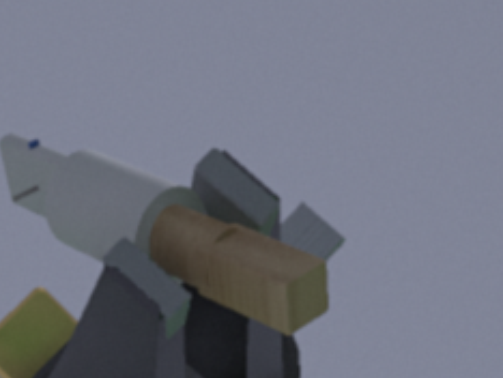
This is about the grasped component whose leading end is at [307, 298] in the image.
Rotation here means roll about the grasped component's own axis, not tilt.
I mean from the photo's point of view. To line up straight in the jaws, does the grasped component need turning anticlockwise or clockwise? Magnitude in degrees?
anticlockwise, 19°
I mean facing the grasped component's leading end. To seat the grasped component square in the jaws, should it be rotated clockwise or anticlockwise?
anticlockwise
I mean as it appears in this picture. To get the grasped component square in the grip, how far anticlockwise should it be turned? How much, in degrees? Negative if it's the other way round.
19
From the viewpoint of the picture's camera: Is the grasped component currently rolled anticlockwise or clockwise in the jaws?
clockwise
